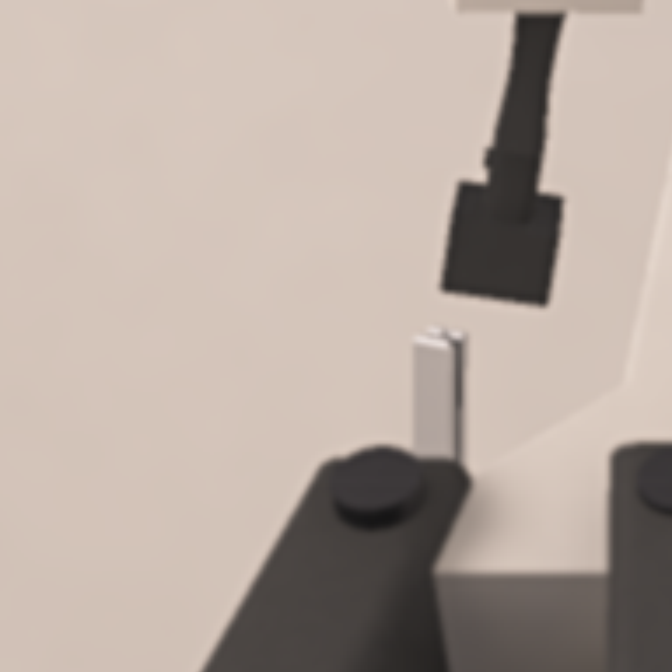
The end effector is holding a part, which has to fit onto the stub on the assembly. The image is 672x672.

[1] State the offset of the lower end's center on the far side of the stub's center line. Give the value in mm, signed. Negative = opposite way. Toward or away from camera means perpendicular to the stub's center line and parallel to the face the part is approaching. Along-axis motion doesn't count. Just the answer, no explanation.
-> 2

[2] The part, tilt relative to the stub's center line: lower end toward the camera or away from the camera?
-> Away

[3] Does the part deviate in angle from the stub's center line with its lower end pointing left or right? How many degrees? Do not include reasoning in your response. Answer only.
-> 7° left

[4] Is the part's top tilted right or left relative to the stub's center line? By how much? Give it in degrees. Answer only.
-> 7° right

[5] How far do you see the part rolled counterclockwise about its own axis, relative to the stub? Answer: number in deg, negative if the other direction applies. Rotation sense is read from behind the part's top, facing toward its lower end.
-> 24

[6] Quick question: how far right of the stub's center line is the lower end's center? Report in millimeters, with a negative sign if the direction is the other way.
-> 7

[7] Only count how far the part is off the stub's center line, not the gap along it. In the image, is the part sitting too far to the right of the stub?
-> Yes

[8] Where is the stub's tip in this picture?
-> x=441, y=334

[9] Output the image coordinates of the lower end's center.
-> x=497, y=278

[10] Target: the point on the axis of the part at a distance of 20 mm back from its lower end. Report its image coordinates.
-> x=520, y=137

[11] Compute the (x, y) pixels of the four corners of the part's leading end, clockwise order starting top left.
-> x=447, y=248, x=553, y=264, x=548, y=309, x=438, y=293

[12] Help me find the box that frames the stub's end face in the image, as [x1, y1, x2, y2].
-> [420, 325, 461, 342]

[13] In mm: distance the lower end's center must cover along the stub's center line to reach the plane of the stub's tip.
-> 7 mm

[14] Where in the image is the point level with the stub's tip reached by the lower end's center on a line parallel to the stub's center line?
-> x=496, y=329

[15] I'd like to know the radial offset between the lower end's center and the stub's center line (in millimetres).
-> 7
